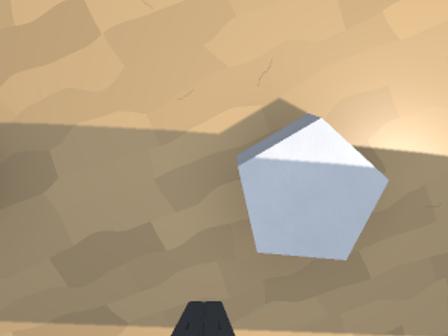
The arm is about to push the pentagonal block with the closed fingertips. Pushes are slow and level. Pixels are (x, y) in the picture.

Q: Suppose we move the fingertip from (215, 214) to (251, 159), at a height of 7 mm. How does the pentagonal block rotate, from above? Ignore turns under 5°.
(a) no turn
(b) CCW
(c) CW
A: c

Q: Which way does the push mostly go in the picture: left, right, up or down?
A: up
